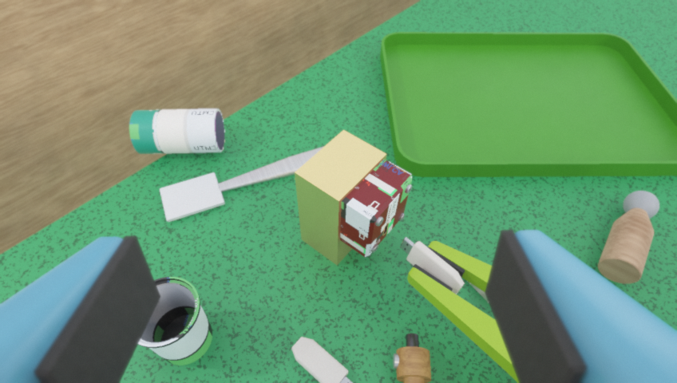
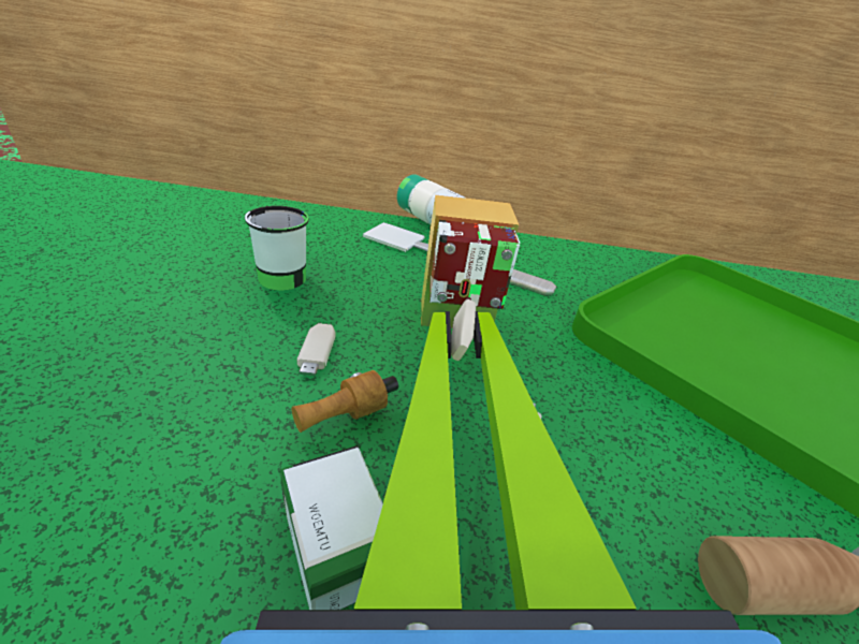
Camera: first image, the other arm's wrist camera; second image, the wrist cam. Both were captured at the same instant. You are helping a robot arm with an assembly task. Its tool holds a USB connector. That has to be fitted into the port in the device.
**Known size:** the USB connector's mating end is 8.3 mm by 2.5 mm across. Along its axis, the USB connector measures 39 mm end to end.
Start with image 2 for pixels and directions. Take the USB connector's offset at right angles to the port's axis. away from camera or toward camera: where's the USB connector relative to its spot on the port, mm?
away from camera, 1.5 mm
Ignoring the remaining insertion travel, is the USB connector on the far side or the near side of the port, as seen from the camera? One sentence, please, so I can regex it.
It is on the far side.
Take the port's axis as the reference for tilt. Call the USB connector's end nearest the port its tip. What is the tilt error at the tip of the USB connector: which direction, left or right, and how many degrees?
Right, 7.4°
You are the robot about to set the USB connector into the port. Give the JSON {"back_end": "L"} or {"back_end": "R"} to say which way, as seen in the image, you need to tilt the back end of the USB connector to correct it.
{"back_end": "R"}
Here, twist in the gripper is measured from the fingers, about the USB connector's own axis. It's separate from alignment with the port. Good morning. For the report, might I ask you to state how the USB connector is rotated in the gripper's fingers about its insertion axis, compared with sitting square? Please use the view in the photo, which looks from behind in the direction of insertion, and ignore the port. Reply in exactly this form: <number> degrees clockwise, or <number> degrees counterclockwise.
25.4 degrees clockwise
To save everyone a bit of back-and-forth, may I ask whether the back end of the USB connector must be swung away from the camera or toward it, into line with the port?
Away
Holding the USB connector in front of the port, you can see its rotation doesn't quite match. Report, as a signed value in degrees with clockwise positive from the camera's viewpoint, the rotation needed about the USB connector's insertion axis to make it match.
-18.6 degrees
